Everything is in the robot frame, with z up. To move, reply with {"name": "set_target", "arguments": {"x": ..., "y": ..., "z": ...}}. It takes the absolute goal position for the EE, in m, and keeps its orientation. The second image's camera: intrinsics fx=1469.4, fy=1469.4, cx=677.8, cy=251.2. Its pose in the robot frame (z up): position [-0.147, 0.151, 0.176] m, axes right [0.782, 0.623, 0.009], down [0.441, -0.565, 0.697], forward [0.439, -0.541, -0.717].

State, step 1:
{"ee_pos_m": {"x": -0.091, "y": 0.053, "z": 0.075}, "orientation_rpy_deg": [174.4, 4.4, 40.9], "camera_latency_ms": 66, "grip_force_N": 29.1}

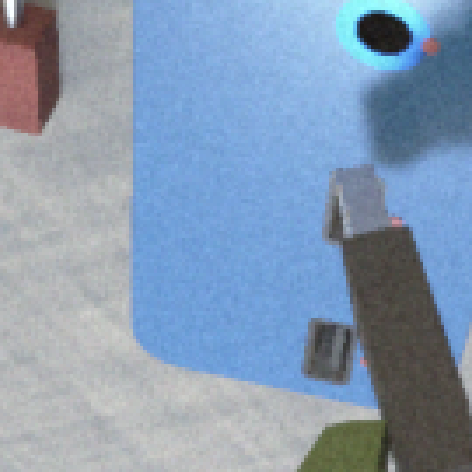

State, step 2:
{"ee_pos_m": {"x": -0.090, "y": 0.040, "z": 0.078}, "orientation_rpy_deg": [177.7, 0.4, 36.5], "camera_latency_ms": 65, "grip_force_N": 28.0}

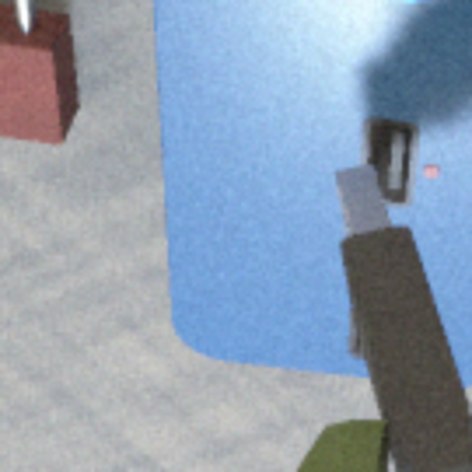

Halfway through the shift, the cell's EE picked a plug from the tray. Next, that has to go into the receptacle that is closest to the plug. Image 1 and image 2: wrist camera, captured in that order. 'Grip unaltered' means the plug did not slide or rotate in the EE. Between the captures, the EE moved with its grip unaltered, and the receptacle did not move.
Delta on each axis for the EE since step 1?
{"x": 0.001, "y": -0.013, "z": 0.003}
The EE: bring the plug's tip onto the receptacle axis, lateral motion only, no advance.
{"name": "set_target", "arguments": {"x": -0.087, "y": 0.039, "z": 0.078}}
